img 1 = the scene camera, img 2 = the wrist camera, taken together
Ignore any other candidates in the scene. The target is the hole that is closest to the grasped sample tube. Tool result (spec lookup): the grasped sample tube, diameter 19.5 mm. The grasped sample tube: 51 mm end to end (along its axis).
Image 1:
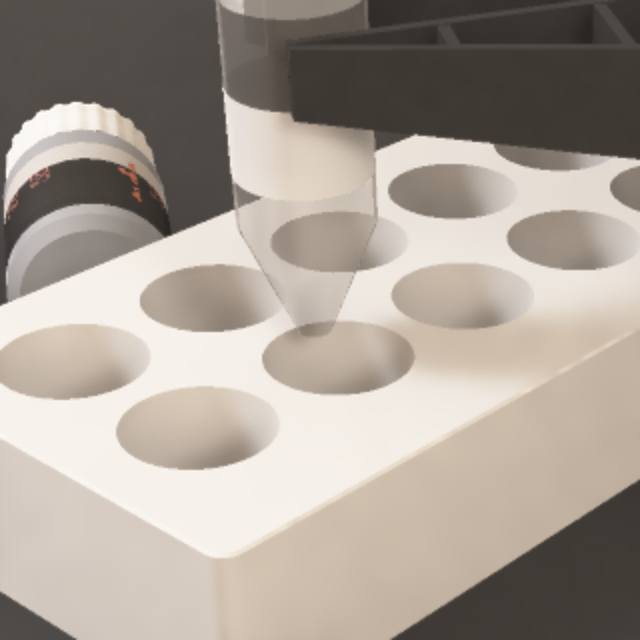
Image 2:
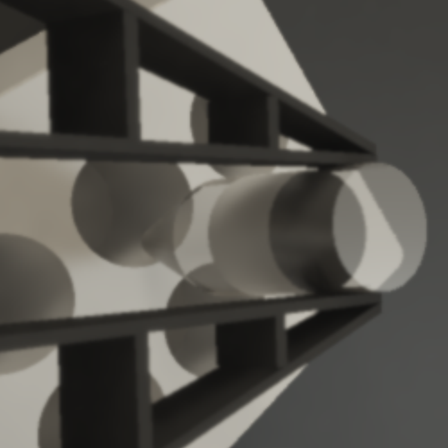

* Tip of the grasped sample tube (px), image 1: (315, 328)
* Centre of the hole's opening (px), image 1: (338, 356)
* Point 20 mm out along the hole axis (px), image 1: (334, 229)
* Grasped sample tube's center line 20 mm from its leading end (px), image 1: (306, 203)
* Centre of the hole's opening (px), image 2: (135, 204)
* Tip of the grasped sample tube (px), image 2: (154, 242)
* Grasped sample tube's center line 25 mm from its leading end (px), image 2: (259, 235)
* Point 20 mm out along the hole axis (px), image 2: (215, 200)
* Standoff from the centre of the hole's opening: 0.13 cm
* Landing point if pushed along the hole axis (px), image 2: (149, 242)
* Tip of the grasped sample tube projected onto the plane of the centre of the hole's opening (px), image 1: (315, 336)
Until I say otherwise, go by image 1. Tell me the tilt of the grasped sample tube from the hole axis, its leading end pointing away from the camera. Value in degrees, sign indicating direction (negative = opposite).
2
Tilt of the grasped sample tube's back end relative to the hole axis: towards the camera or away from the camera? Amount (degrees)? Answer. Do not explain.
2° towards
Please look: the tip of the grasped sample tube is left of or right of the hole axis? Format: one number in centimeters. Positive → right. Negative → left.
-0.32
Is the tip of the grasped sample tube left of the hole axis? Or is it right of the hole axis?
Left
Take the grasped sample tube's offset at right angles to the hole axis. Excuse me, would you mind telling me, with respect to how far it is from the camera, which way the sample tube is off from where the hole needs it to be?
Too far from the camera
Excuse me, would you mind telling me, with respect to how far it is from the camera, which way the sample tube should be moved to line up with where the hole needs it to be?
Nearer the camera
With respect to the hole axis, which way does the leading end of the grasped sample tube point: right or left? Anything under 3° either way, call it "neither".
neither
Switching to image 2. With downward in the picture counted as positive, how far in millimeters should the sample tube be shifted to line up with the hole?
-6.5 mm
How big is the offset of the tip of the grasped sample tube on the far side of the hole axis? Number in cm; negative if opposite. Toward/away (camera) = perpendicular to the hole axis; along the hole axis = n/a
0.22
